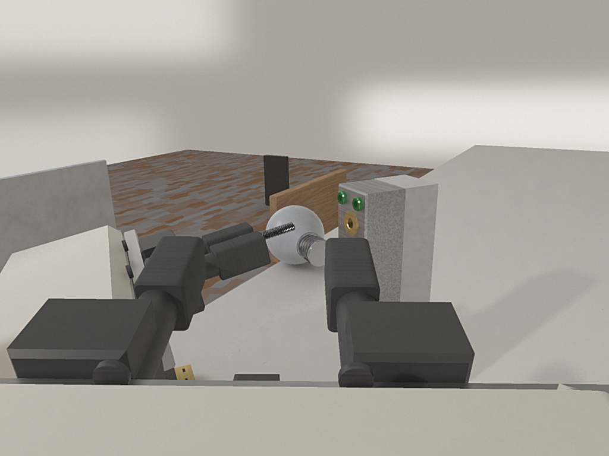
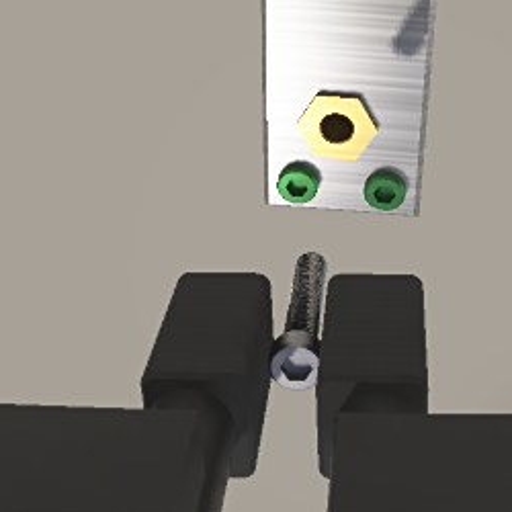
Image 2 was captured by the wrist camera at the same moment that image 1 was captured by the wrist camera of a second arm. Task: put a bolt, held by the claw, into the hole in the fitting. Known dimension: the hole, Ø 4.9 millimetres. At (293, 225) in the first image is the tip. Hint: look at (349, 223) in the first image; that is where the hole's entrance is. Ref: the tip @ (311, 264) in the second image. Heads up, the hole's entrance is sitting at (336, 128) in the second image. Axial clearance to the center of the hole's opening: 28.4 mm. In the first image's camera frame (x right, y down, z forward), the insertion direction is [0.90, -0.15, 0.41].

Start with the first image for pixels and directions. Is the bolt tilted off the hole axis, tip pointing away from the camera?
no

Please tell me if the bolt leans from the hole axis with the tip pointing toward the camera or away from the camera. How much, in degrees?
toward, 6°

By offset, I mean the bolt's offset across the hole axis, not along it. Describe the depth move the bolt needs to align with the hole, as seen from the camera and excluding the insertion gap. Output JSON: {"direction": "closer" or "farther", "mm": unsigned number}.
{"direction": "farther", "mm": 1.1}

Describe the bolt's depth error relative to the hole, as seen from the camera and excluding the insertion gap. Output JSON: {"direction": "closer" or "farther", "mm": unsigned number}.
{"direction": "closer", "mm": 1.1}
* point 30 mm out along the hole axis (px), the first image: (290, 233)
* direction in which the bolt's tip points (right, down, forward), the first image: [0.90, -0.31, 0.30]
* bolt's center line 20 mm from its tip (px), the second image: (299, 348)
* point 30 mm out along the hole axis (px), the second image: (310, 251)
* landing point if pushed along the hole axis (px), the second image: (335, 147)
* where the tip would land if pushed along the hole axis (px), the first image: (350, 216)
